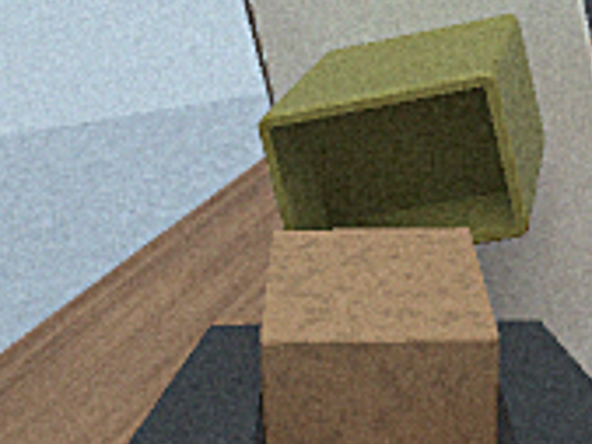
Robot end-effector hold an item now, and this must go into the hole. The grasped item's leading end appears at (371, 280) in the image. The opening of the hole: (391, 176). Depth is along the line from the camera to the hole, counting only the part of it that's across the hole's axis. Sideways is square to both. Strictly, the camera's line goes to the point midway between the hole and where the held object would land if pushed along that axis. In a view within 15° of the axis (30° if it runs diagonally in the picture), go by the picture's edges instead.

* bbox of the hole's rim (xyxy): [268, 85, 517, 262]
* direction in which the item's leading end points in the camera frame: [0.00, -0.24, 0.97]
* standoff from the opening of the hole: 16.1 mm
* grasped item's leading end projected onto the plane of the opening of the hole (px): (390, 239)
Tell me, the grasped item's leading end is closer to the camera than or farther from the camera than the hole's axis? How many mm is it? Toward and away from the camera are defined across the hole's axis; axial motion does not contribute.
8.6 mm farther
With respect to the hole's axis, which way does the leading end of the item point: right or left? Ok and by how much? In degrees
10.5 deg left
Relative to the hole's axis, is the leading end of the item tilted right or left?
left
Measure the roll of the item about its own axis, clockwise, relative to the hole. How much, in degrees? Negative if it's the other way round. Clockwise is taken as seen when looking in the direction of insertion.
13.2
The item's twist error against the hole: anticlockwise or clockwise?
The twist error is clockwise.
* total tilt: 11.4 deg
